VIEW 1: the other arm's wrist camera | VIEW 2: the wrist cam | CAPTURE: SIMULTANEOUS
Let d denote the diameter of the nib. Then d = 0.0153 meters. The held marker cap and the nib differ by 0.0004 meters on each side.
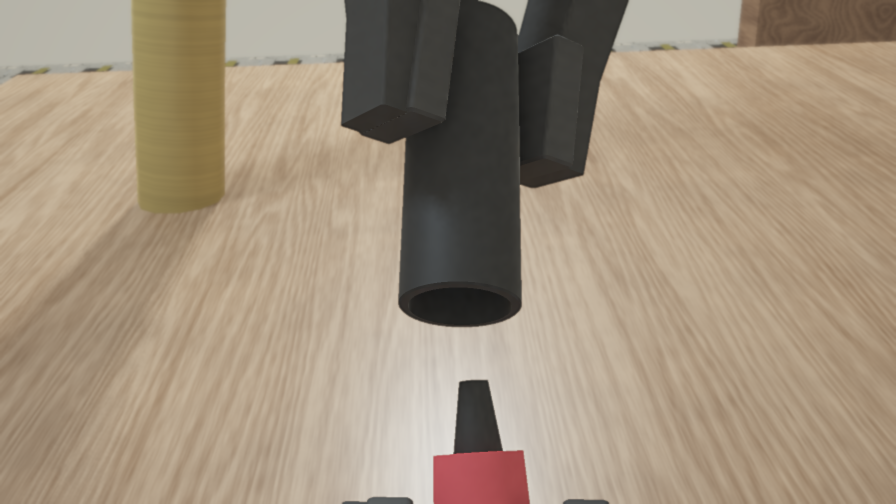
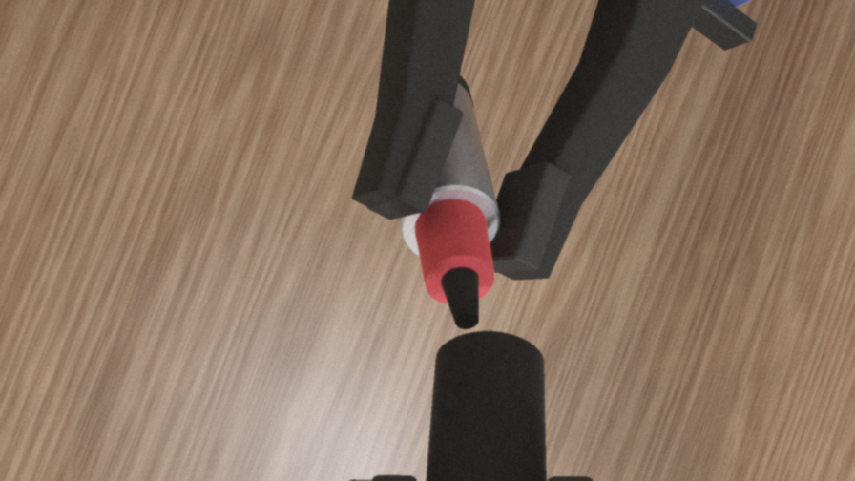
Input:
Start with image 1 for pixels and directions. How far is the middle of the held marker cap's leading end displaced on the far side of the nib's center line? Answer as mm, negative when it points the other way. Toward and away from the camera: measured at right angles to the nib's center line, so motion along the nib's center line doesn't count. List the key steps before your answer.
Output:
Image 1: leading end at (459, 307), nib at (473, 380)
Image 2: leading end at (489, 361), nib at (467, 321)
Let g be the gap along the axis, d the offset away from image 1's camera, and s the offset to the right in image 1
s ≈ -1.4 mm
In image 1 it looks 11.3 mm out along the axis: 1.0 g - 0.09 d = 11.3
In image 2 it looks 2.7 mm across the axis (right is positive): -0.67 d - 0.75 s = 2.7
Solving: g = 11.1 mm, d = -2.5 mm
=> -2.5

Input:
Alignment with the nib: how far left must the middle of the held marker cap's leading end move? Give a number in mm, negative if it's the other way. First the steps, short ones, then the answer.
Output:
Leading end at (459, 307), nib at (473, 380)
Gap along the axis ≈ 11.2 mm
Pushed straight on, it lands at (464, 379)
Its miss has a component of 8.9 px left
Scale that way ≈ 6.56 px/mm
Offset = 8.9 / 6.56 = 1.4 mm
=> -1.4

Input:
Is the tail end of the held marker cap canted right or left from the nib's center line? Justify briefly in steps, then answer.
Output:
Leading end at (459, 307)
50 mm back along its center line: (463, 43)
If it were straight, that would be at (441, 12)
The difference has a component of 20.9 px right
At about 5.81 px/mm, that's 20.9 / 5.81 = 3.6 mm
Its tail end leans asin(3.6 / 50) = 4° that way, so its leading end points left
=> right

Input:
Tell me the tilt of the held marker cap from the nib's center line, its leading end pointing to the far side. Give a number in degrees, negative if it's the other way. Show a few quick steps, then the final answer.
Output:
Leading end at (459, 307)
50 mm back along its center line: (463, 43)
If it were straight, that would be at (441, 12)
The difference has a component of 26.8 px to the far side
At about 2.77 px/mm, that's 26.8 / 2.77 = 9.7 mm
Its tail end leans asin(9.7 / 50) = 11° that way, so its leading end points to the near side
=> -11
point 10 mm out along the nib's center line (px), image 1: (469, 316)
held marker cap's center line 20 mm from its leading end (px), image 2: (486, 466)
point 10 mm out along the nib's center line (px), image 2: (474, 362)
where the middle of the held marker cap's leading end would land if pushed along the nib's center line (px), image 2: (480, 315)
